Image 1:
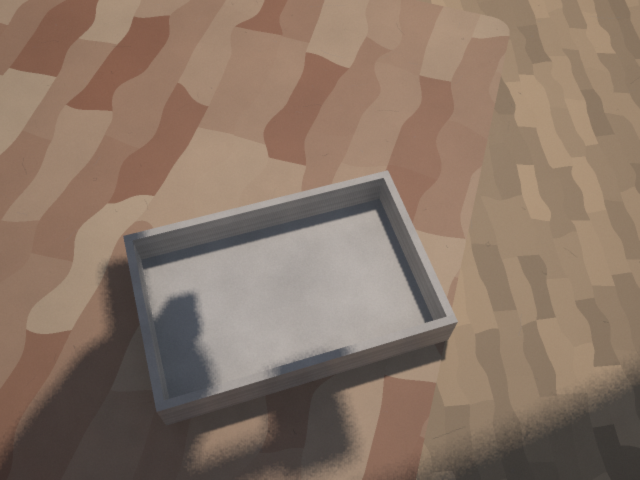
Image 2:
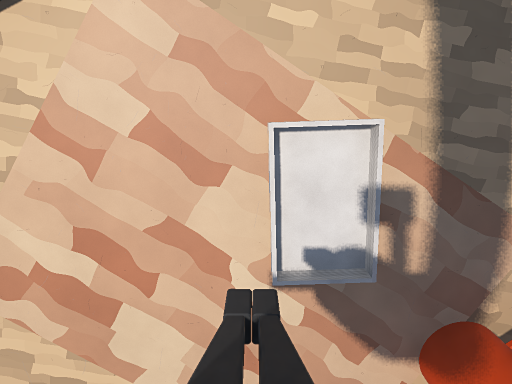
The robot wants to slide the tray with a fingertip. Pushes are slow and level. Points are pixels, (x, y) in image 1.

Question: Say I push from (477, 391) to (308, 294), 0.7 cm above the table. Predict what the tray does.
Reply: It slides, and turns counterclockwise by about 15° (seen from above).
